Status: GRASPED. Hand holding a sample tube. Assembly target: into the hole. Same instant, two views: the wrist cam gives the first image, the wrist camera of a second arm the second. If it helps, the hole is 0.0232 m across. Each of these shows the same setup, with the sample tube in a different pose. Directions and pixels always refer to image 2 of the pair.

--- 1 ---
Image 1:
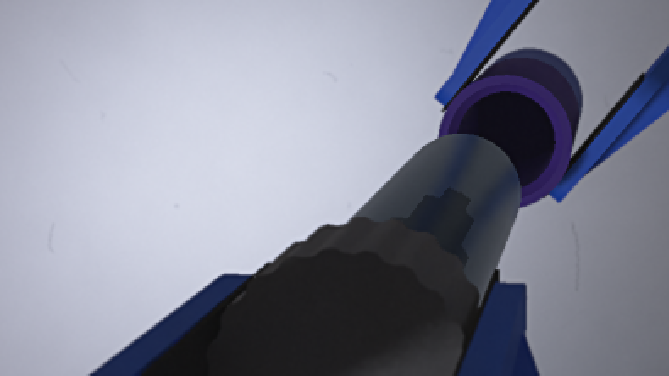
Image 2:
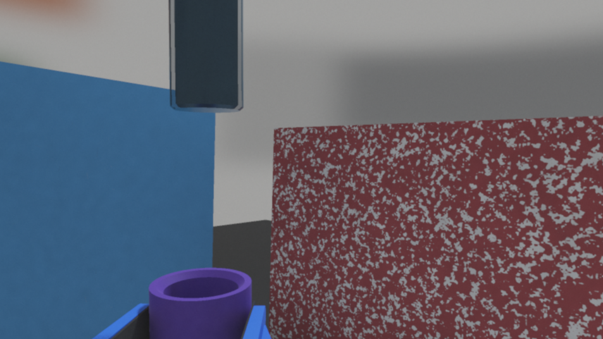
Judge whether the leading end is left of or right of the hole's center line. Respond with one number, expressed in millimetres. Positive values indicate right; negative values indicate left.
+2.2

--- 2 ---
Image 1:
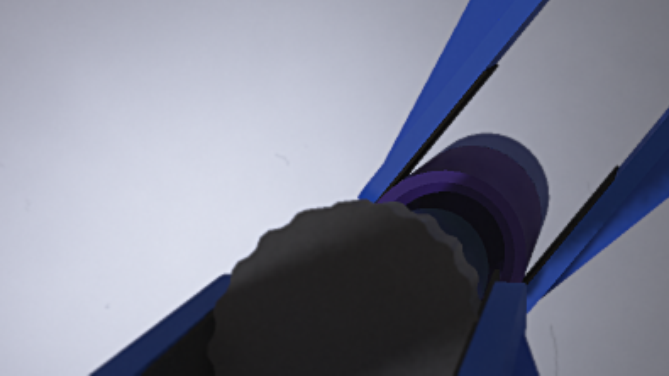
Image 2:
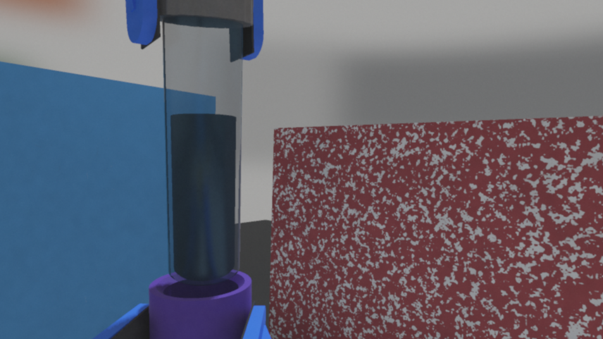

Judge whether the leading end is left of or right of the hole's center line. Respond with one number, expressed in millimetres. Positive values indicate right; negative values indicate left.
+1.0

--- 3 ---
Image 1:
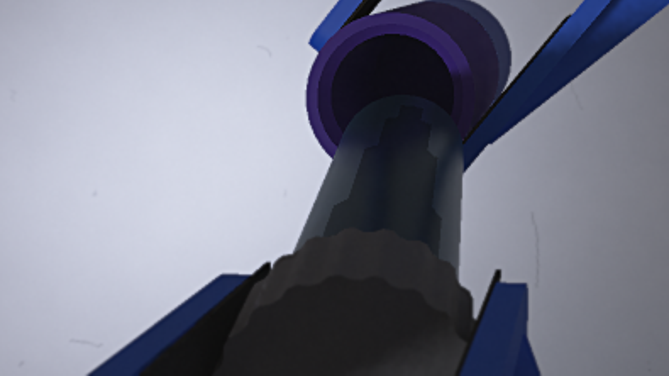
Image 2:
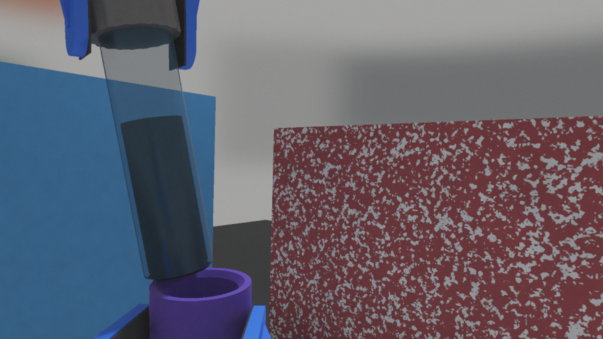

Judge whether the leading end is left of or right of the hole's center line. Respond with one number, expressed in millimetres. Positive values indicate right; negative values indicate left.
-6.8

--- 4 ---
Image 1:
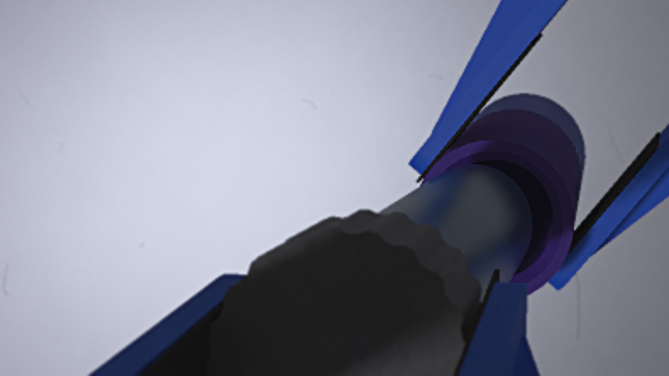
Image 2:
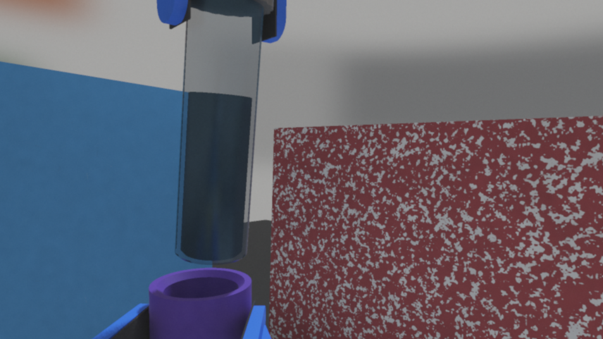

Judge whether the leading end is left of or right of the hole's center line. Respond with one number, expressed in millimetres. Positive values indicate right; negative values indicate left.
+3.1
